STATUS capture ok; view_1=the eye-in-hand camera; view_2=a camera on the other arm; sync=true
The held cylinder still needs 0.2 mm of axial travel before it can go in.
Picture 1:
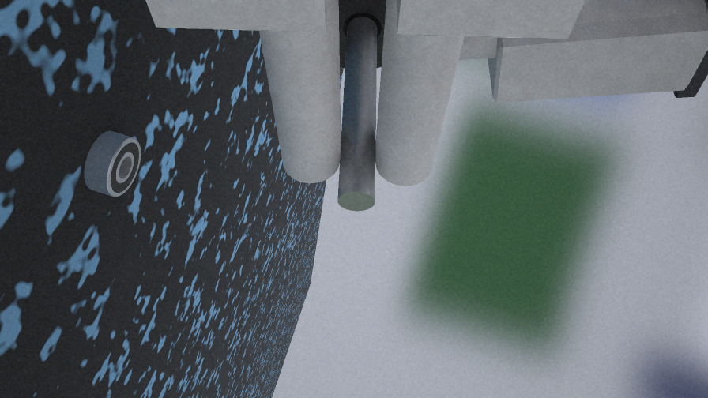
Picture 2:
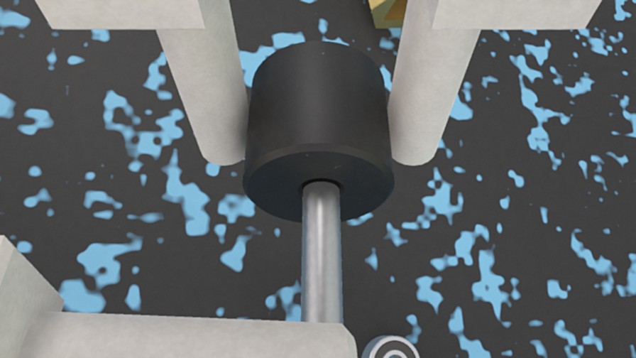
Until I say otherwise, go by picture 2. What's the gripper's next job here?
It's lined up and straight, so slide it straight in.
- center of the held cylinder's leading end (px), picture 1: (362, 29)
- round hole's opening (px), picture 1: (362, 28)
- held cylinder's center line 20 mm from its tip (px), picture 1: (360, 90)
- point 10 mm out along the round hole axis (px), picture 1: (361, 58)
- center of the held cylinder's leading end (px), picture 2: (321, 191)
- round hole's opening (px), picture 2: (321, 190)
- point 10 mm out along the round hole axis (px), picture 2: (321, 236)
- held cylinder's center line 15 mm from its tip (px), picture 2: (321, 262)
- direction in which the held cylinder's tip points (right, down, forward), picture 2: [0.00, -0.85, 0.53]
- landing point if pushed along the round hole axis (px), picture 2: (321, 190)
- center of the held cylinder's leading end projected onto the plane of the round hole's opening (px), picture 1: (362, 28)
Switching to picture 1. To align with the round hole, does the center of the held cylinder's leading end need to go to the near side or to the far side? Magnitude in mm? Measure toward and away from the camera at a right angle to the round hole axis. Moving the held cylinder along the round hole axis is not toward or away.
0.0 mm
